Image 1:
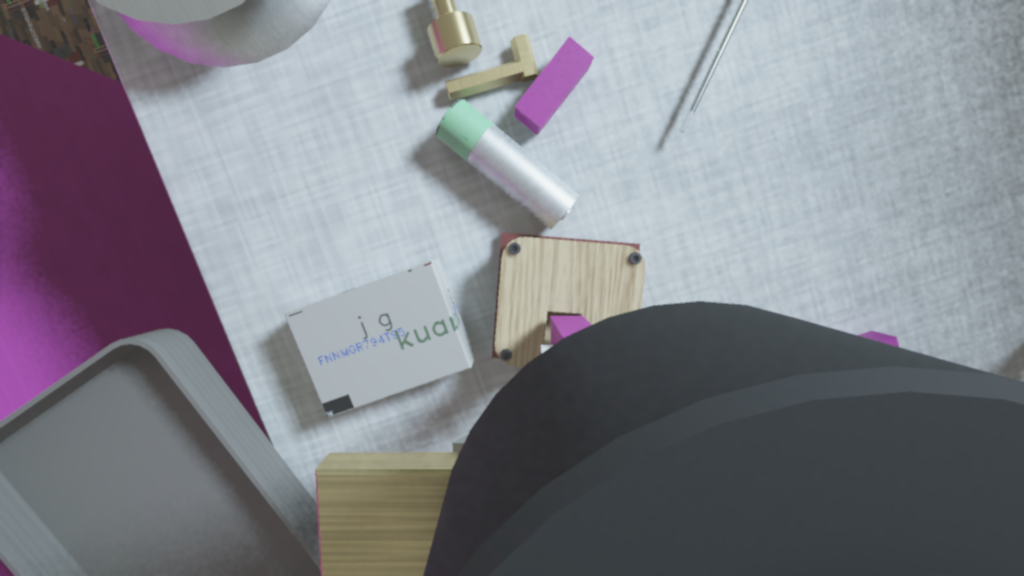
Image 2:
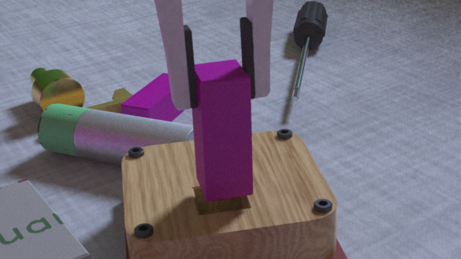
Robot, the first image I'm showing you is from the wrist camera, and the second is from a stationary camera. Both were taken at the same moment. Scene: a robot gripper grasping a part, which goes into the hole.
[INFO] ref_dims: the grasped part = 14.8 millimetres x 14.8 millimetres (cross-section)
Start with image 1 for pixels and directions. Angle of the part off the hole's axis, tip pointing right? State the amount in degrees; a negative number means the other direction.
-1
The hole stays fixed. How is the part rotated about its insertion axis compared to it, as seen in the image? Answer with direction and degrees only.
counterclockwise 5 degrees
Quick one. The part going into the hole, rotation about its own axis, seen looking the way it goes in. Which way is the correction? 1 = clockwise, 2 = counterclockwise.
1
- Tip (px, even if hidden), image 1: (566, 331)
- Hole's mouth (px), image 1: (562, 330)
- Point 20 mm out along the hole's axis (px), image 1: (567, 339)
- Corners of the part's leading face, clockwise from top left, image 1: (551, 317), (581, 317), (580, 346), (551, 346)
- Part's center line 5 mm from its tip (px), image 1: (567, 334)
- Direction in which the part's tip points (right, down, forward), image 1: [-0.02, -0.11, 0.99]
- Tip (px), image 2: (224, 187)
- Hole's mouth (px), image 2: (220, 197)
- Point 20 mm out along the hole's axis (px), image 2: (216, 142)
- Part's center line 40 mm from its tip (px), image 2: (218, 70)
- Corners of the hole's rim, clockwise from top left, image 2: (193, 187), (240, 181), (249, 207), (199, 214)
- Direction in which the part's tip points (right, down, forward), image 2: [0.04, 0.89, 0.45]
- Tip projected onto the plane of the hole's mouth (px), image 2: (224, 196)
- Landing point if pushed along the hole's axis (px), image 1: (565, 330)
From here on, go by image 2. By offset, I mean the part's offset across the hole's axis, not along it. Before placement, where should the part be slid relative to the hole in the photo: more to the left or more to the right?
It should be slid more to the left.
